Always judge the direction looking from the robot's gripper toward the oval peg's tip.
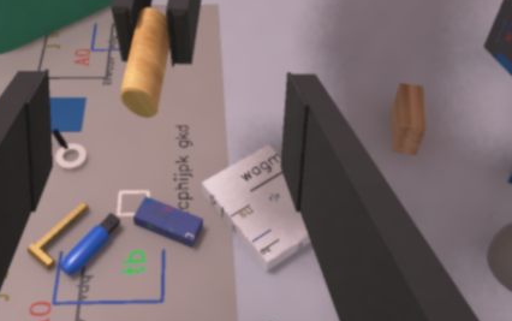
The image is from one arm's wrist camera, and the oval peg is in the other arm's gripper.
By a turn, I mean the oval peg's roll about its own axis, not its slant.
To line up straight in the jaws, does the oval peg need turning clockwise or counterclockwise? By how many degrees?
25° counterclockwise
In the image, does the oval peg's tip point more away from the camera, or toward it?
Toward
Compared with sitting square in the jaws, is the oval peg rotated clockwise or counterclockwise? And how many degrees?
25° clockwise
